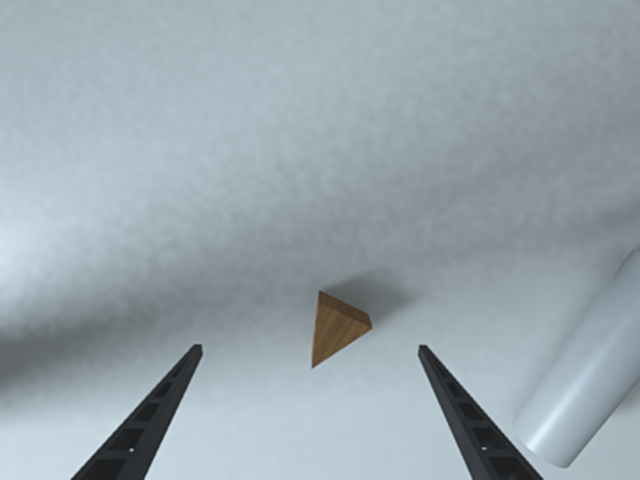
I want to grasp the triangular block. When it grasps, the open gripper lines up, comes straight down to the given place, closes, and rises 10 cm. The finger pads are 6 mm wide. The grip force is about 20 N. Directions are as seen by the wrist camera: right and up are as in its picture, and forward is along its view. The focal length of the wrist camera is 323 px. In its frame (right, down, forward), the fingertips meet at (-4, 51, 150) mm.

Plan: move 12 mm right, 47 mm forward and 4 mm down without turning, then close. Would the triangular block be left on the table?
No
